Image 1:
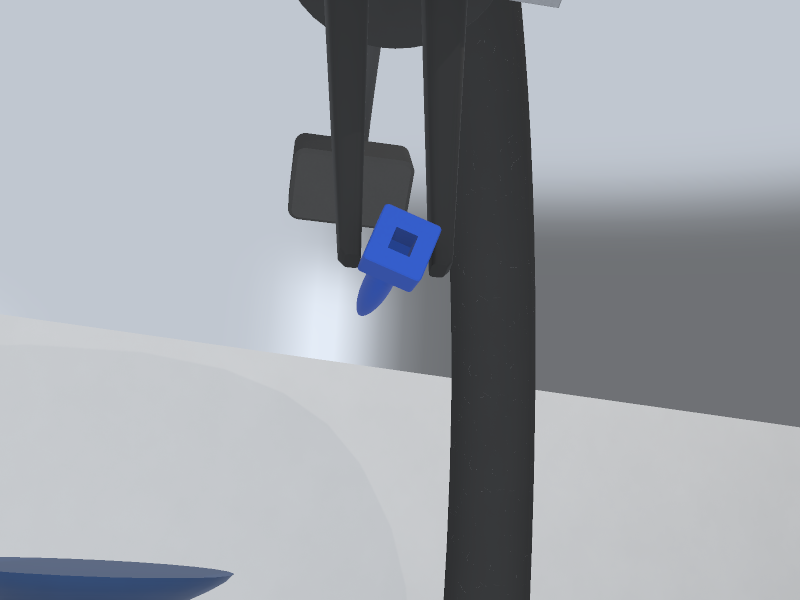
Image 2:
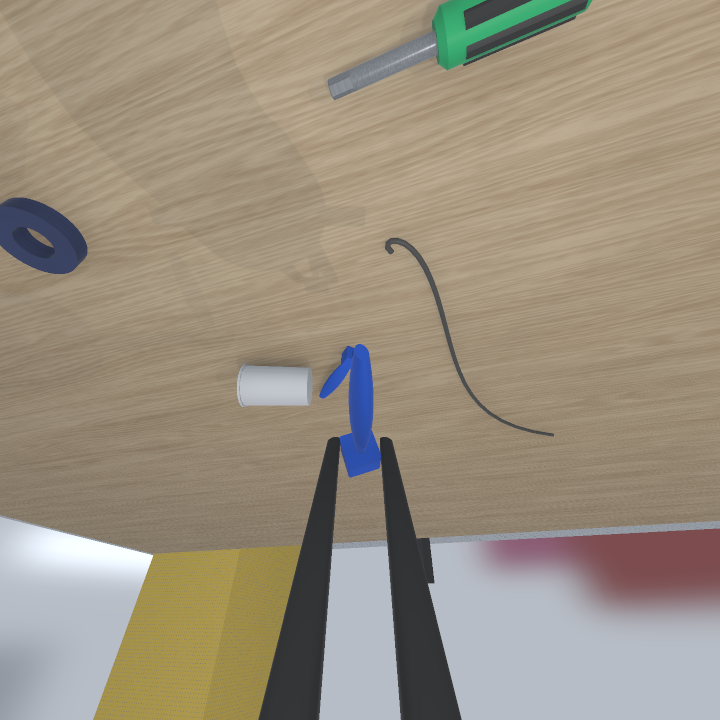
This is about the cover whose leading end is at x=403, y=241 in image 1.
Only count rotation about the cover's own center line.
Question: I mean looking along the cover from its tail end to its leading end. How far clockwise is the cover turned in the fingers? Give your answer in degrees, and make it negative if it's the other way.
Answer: -18
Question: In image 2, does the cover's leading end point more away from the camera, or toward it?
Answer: away
